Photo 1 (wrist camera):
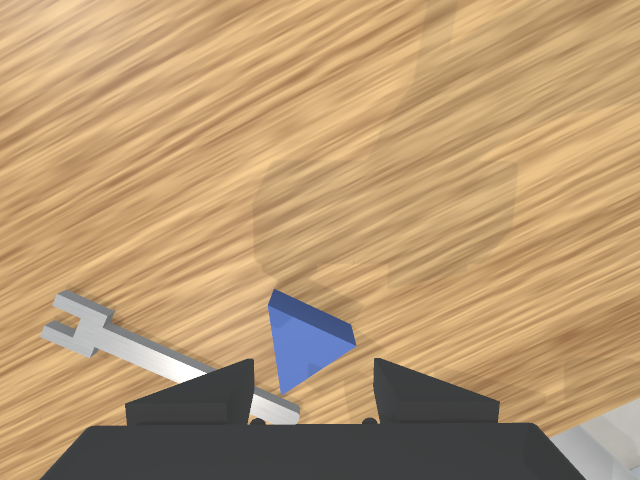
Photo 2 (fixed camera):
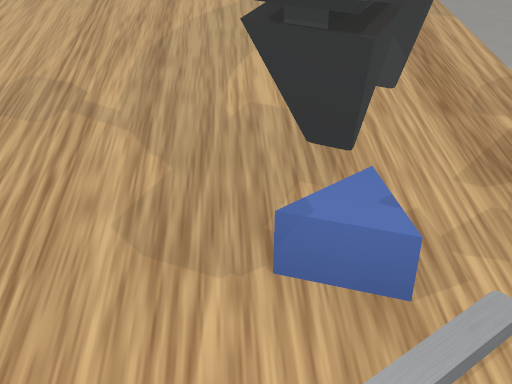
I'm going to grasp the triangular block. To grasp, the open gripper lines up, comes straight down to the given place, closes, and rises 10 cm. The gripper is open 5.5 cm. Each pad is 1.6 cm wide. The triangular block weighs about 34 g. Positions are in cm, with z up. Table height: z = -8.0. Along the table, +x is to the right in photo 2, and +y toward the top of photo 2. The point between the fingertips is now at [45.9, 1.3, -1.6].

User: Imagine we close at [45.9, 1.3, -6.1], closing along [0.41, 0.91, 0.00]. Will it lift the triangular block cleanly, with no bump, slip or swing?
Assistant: Yes.
